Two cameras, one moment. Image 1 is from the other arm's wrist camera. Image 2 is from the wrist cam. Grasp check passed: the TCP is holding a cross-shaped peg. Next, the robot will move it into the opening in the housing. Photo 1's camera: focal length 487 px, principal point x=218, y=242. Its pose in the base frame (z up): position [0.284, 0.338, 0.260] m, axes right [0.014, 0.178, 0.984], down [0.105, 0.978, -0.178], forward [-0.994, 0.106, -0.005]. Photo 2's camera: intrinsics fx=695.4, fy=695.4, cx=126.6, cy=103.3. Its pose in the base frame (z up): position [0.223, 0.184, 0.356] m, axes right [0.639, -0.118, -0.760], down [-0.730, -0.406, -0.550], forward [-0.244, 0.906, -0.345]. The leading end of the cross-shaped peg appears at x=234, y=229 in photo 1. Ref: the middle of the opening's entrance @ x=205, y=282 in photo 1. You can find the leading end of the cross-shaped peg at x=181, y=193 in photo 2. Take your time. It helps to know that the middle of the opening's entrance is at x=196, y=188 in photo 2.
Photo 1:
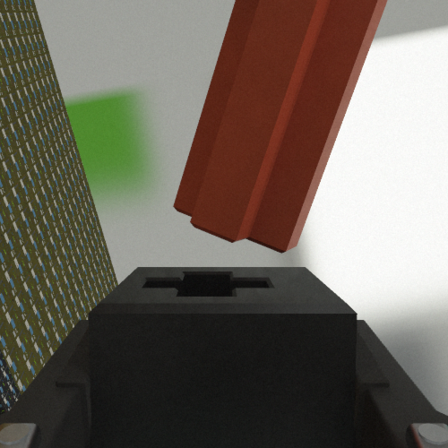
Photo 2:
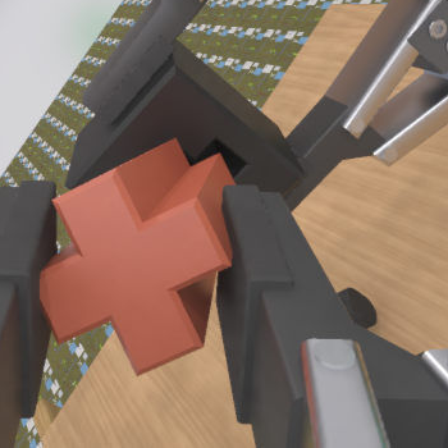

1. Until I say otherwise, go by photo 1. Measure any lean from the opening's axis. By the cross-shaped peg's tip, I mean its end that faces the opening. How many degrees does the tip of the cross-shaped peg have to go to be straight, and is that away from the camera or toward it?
8°, toward the camera

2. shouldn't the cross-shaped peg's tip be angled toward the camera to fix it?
yes

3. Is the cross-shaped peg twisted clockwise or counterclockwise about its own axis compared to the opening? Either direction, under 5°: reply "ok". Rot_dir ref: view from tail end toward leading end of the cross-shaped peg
clockwise

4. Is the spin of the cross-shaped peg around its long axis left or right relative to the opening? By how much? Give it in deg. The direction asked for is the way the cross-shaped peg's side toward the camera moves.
21° left

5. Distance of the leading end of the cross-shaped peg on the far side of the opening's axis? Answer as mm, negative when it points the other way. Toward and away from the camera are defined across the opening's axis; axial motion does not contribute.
0

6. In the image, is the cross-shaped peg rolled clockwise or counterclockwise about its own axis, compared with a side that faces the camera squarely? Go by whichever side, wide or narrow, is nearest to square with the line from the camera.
clockwise

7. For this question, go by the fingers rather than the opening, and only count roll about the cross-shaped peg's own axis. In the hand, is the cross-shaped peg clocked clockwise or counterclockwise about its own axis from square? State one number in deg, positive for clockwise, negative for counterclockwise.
-28
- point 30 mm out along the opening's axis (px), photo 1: x=205, y=157
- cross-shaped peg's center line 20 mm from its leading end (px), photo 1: x=261, y=149
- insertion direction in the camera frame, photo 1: [0.00, 0.99, 0.10]
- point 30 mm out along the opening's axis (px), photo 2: x=205, y=237
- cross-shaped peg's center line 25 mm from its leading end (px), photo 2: x=172, y=206
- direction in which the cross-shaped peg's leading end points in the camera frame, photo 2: [0.17, 0.00, 0.99]
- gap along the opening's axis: 13 mm
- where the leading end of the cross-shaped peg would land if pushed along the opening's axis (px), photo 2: x=179, y=175
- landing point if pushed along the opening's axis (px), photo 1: x=233, y=282

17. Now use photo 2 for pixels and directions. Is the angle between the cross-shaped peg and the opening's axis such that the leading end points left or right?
right

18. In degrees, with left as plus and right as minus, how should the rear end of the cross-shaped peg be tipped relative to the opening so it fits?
-6°

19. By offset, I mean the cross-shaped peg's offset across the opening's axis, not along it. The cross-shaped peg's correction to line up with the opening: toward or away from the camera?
Away
